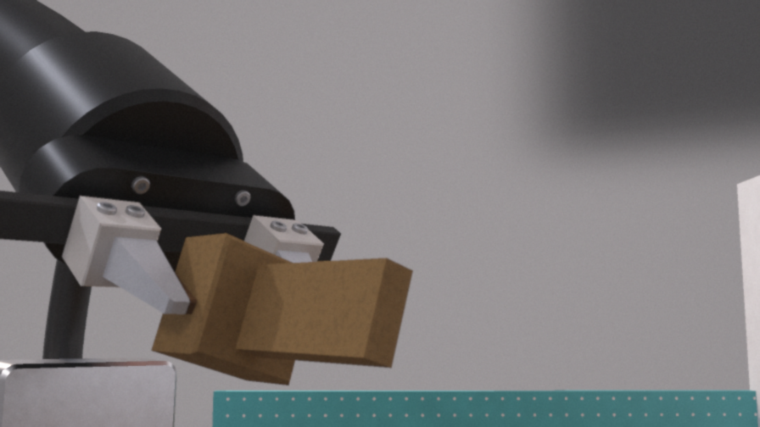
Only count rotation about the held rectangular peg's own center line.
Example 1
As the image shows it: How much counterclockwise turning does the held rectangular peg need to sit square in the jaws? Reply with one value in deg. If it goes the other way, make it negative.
16

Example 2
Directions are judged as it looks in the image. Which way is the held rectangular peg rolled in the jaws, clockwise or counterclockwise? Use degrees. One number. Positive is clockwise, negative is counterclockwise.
16
